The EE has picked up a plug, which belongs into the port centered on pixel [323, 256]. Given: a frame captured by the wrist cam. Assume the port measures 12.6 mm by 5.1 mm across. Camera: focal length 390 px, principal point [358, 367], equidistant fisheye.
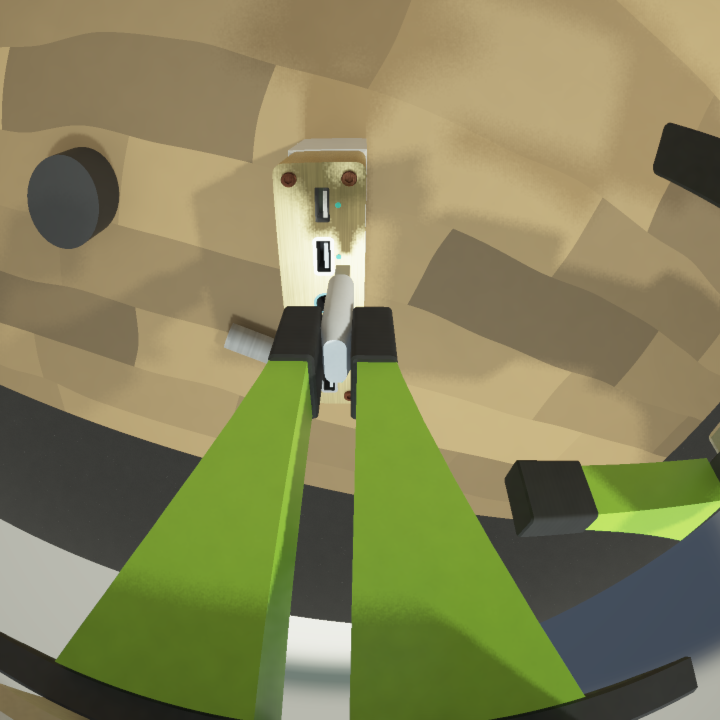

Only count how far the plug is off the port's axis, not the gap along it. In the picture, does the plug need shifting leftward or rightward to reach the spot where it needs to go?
It needs shifting leftward.
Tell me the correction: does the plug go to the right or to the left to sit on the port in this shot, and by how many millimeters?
To the left, 7.8 millimeters
